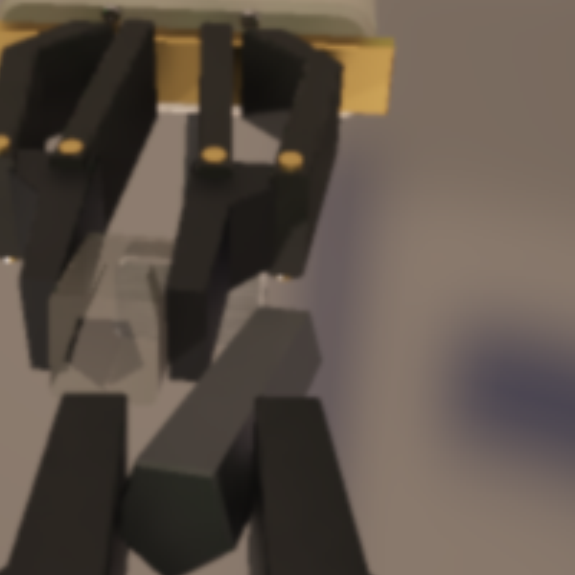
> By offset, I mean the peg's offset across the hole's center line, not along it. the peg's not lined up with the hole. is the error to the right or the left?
to the right
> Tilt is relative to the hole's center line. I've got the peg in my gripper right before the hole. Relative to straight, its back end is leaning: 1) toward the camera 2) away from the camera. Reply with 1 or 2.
1
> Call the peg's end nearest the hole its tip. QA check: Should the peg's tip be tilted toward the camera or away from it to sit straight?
The tip should be tilted 9° toward the camera.
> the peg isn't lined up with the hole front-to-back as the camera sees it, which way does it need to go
back, away from the camera
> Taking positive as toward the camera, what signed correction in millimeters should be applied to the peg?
-11.1 mm
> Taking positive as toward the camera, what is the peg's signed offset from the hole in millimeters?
+11.1 mm
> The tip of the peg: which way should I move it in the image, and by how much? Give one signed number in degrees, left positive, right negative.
10°
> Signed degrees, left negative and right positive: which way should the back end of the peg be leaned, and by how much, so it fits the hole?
+10°
